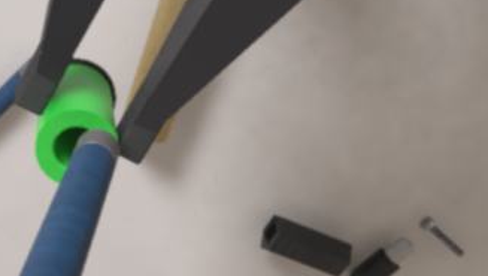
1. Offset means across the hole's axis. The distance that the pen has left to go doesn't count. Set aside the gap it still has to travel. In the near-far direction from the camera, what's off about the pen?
It's too near the camera.
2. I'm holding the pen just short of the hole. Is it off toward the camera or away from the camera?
It's off toward the camera.
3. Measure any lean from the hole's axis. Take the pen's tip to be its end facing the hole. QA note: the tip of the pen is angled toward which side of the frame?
Right
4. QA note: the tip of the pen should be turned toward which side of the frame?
Left
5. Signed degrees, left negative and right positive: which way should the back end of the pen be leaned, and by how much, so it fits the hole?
+10°
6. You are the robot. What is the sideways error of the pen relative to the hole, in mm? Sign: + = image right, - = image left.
+5.7 mm
